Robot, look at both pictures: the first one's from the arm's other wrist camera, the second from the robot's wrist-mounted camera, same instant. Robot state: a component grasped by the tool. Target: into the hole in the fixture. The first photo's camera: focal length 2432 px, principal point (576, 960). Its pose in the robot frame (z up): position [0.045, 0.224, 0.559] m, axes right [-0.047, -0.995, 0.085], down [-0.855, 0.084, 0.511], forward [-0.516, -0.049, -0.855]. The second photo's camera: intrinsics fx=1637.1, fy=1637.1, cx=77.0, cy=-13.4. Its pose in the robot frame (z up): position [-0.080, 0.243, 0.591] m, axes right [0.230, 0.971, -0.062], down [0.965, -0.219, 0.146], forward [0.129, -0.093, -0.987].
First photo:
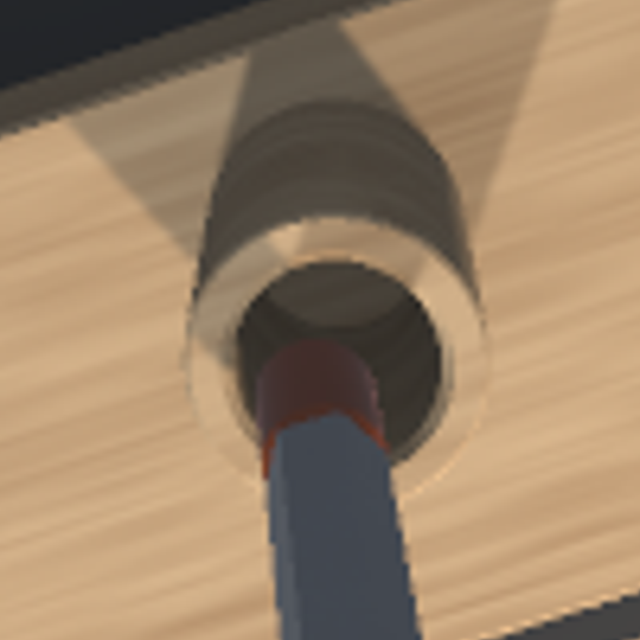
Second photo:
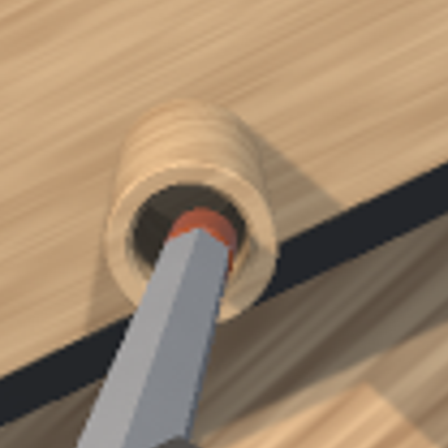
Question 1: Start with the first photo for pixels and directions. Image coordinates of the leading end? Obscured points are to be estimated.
(314, 390)
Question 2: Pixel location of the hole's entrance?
(337, 368)
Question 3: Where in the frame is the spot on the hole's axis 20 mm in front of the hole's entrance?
(338, 454)
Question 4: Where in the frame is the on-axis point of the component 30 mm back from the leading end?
(341, 576)
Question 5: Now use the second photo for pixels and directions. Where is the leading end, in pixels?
(203, 241)
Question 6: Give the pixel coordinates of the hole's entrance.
(191, 246)
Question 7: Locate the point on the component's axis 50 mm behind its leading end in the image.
(172, 334)
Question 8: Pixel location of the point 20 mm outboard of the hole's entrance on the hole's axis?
(192, 295)
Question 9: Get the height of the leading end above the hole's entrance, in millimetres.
2 mm
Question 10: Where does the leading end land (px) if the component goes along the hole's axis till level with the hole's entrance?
(203, 237)
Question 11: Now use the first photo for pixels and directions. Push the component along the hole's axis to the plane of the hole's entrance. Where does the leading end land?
(314, 382)
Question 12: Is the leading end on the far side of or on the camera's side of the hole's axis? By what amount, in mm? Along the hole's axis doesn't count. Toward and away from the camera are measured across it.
far side, 1 mm
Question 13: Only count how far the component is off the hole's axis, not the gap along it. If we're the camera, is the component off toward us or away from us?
away from us
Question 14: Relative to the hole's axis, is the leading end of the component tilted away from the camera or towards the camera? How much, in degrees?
towards, 6°
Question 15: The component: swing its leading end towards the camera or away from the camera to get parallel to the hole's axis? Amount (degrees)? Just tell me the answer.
away, 6°
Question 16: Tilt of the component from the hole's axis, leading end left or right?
left
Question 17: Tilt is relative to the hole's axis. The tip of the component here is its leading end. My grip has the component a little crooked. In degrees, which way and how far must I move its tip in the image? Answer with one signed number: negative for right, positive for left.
-4°
